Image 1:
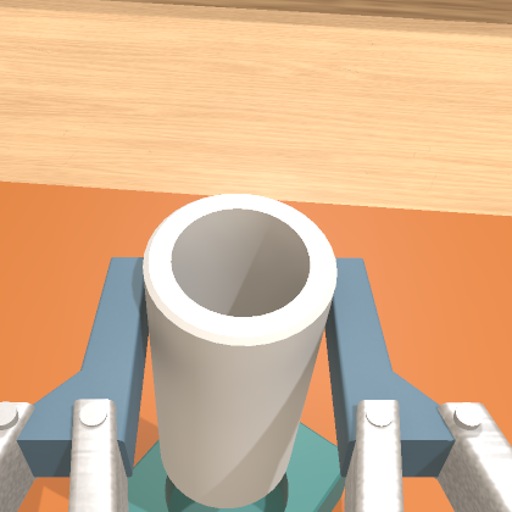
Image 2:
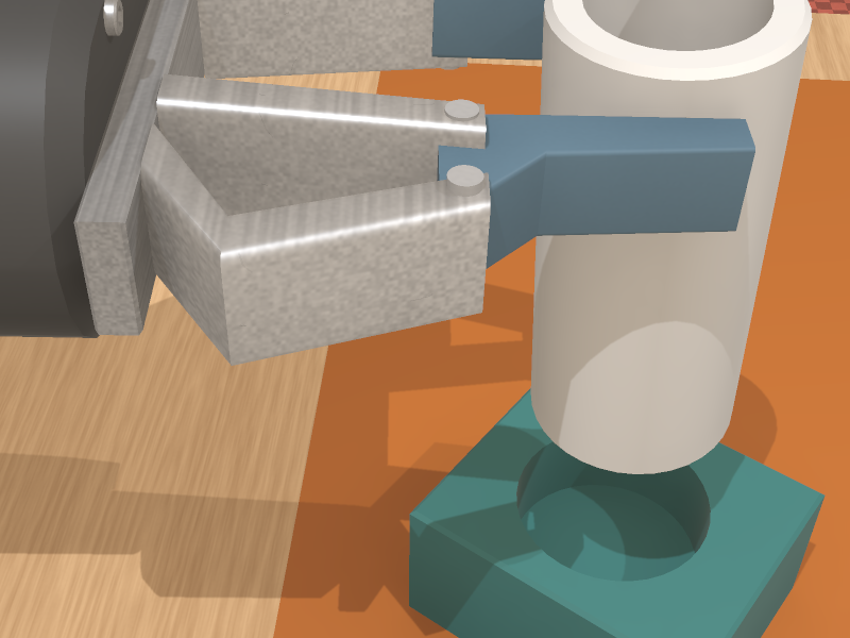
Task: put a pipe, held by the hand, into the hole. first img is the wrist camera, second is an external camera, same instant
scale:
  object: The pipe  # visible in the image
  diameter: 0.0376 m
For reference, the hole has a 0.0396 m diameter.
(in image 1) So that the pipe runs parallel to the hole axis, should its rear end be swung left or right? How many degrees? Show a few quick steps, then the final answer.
Bottom at (225, 442)
50 mm back along its center line: (233, 351)
If it were straight, that would be at (226, 342)
The difference has a component of 6.9 px right
At about 4.32 px/mm, that's 6.9 / 4.32 = 1.6 mm
Its rear end leans asin(1.6 / 50) = 2° that way, so its bottom points left
=> left, 2°
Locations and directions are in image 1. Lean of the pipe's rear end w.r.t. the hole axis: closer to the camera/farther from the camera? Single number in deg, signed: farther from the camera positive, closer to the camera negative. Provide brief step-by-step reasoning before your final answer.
Bottom at (225, 442)
50 mm back along its center line: (233, 351)
If it were straight, that would be at (226, 342)
The difference has a component of 8.2 px closer to the camera
At about 3.59 px/mm, that's 8.2 / 3.59 = 2.3 mm
Its rear end leans asin(2.3 / 50) = 3° that way, so its bottom points farther from the camera
=> -3
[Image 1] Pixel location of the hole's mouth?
(226, 487)
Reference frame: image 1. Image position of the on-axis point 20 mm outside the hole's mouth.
(227, 459)
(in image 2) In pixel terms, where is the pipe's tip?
(630, 395)
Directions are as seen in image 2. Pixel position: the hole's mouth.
(612, 501)
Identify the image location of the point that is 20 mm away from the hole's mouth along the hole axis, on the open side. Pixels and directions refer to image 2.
(624, 435)
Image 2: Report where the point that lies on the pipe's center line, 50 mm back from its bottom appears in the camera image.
(655, 186)
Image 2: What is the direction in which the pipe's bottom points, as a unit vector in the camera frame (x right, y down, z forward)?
[0.04, 0.71, 0.70]
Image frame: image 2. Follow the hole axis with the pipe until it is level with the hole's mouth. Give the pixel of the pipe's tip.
(612, 499)
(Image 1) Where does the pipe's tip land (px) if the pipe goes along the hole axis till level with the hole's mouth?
(225, 487)
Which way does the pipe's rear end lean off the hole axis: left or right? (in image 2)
left
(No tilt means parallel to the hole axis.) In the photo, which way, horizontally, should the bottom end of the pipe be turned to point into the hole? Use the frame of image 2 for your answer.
Left
